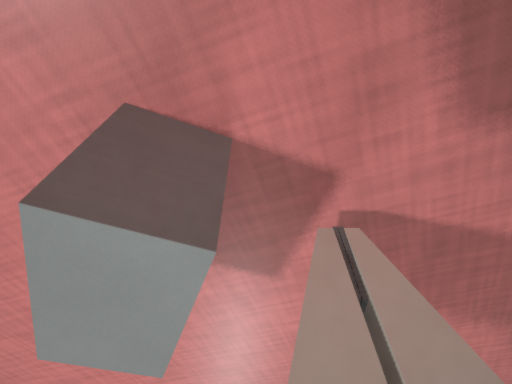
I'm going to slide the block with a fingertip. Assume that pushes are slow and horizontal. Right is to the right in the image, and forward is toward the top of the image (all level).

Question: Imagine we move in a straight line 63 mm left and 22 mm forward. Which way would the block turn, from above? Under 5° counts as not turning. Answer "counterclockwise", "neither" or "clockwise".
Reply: counterclockwise
